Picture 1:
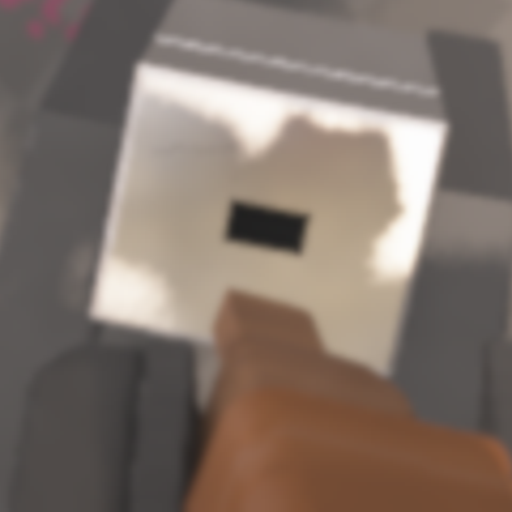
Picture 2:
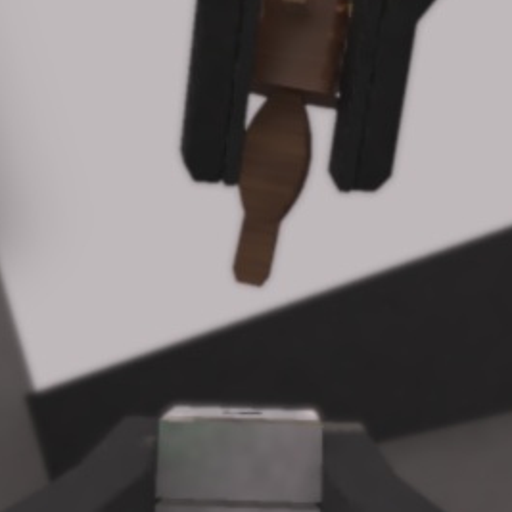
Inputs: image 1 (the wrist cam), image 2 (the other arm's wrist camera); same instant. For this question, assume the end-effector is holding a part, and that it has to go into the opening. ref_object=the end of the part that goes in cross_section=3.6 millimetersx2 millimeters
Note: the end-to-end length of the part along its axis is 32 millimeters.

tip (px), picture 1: x=256, y=309
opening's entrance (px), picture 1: x=266, y=227
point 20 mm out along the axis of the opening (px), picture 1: x=245, y=378
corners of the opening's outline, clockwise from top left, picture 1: x=231, y=198, x=310, y=214, x=302, y=256, x=222, y=240
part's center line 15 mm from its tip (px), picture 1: x=313, y=471
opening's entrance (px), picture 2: x=242, y=413
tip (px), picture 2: x=248, y=285
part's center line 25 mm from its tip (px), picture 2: x=300, y=42
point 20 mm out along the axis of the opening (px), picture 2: x=250, y=206
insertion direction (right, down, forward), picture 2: [-0.03, 0.98, -0.18]
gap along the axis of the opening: 12.2 mm
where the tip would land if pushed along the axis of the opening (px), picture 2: x=243, y=412
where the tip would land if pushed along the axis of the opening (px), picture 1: x=268, y=226
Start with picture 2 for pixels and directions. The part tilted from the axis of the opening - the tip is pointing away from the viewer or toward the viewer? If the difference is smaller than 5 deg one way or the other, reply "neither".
neither
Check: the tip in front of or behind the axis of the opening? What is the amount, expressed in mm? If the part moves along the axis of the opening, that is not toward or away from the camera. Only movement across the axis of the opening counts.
behind, 0.1 mm
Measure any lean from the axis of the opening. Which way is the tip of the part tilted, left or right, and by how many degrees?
Left, 10 degrees
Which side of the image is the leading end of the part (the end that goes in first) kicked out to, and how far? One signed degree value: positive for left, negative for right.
10°
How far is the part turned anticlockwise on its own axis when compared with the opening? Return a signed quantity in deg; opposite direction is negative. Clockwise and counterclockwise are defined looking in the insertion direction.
-8
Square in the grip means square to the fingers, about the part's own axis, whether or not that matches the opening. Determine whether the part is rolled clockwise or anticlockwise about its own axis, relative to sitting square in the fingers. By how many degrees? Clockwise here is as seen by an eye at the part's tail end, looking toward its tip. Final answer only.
clockwise, 20 deg
